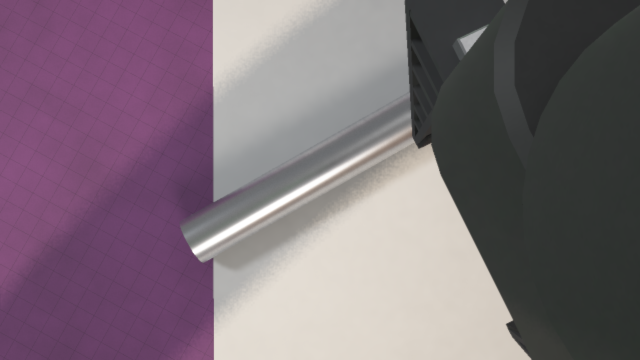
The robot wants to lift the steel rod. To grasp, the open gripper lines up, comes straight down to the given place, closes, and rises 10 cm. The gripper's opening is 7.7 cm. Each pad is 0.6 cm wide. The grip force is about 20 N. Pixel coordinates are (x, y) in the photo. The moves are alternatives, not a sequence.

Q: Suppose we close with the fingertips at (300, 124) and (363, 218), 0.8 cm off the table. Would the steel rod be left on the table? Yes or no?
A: No

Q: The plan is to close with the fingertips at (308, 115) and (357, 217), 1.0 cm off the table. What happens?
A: It's held firmly, and lifts cleanly.
